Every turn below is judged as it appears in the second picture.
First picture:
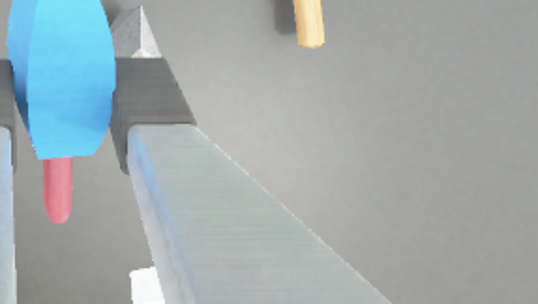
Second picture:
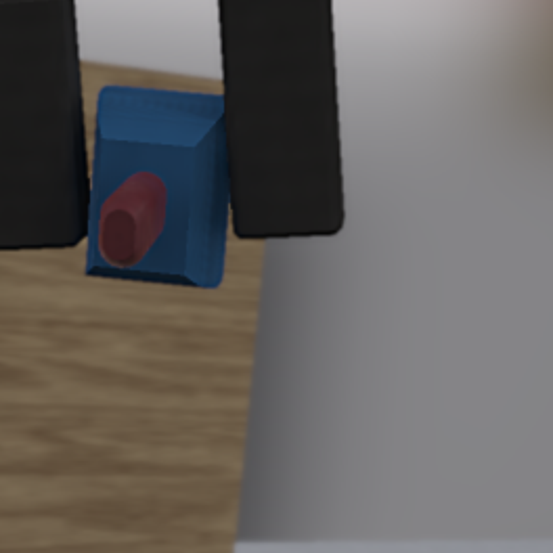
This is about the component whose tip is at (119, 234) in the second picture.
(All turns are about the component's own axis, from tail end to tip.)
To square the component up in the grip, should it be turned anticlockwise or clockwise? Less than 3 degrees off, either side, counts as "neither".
Anticlockwise

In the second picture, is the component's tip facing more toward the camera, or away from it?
Toward
